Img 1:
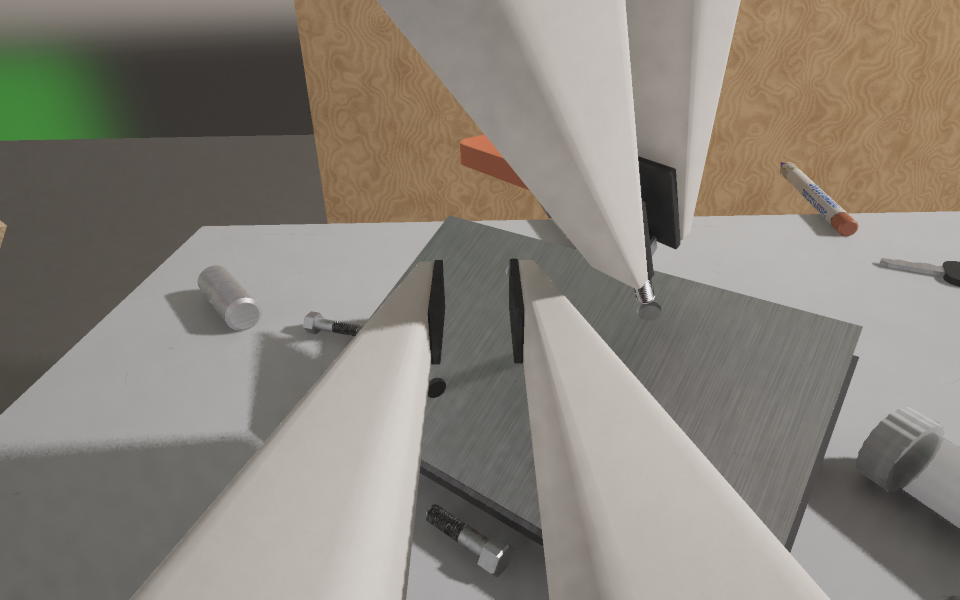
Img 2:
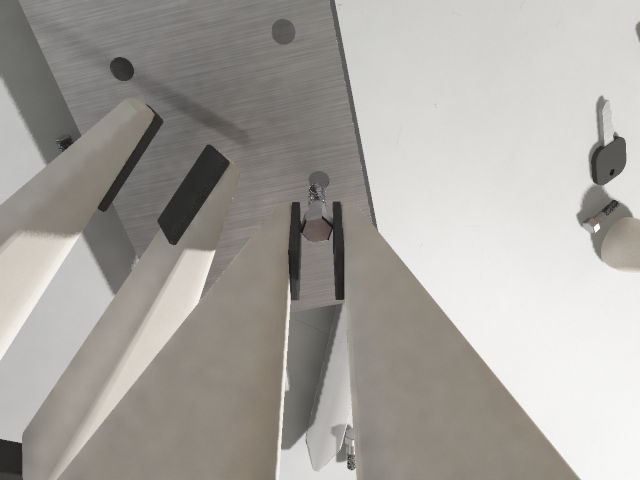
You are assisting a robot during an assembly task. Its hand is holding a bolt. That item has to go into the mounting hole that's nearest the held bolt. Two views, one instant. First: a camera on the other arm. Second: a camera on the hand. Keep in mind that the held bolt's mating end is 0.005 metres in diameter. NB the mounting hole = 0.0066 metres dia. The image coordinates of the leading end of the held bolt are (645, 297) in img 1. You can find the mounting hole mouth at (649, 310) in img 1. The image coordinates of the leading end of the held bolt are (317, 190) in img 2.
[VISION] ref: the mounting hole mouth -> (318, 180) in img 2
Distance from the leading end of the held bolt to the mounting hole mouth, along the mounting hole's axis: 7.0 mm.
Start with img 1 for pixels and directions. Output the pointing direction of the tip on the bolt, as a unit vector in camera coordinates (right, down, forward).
[0.30, 0.58, 0.76]

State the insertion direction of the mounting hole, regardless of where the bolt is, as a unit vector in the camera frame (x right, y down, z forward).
[0.30, 0.58, 0.76]

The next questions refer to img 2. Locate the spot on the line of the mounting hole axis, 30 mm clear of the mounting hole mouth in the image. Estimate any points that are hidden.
(319, 229)

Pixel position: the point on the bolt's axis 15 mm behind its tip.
(317, 214)

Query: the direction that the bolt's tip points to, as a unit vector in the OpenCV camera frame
[0.00, -0.52, 0.85]

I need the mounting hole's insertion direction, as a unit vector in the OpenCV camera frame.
[-0.01, -0.52, 0.85]

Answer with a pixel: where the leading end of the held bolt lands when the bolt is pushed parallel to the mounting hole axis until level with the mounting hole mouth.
(317, 180)

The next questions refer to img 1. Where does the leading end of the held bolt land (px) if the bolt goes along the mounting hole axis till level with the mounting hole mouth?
(647, 311)

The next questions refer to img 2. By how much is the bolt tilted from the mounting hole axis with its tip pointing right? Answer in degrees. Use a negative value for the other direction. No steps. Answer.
0

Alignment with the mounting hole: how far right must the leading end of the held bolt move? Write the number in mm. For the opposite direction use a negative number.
+1

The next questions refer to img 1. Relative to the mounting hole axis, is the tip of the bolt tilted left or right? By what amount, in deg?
0°
